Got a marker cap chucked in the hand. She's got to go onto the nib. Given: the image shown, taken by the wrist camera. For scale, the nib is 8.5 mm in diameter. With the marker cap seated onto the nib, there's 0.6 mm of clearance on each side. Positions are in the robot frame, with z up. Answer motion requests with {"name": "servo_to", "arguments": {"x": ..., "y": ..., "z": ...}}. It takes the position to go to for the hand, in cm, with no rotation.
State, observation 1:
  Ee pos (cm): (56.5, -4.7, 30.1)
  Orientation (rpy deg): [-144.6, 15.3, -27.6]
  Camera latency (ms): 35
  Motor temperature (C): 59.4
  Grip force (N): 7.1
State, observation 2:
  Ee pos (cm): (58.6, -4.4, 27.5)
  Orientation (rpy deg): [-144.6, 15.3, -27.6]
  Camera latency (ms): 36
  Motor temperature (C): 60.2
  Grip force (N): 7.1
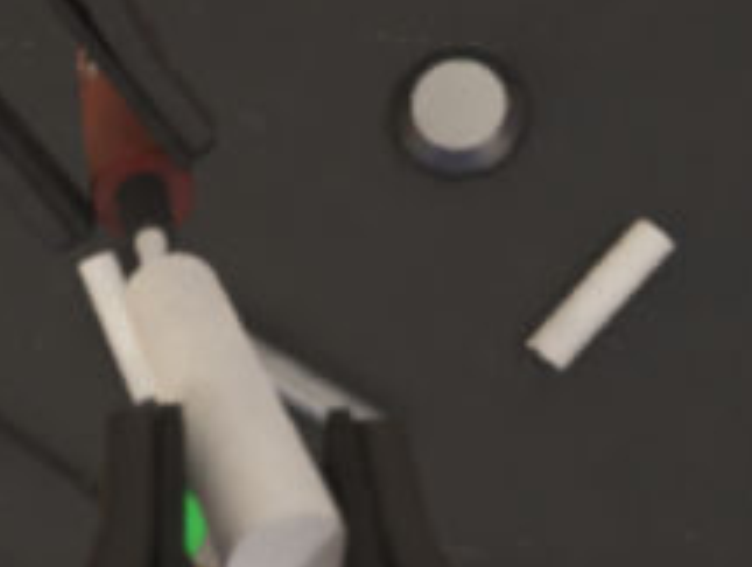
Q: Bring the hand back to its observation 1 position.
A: {"name": "servo_to", "arguments": {"x": 56.5, "y": -4.7, "z": 30.1}}

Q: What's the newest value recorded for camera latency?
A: 36 ms
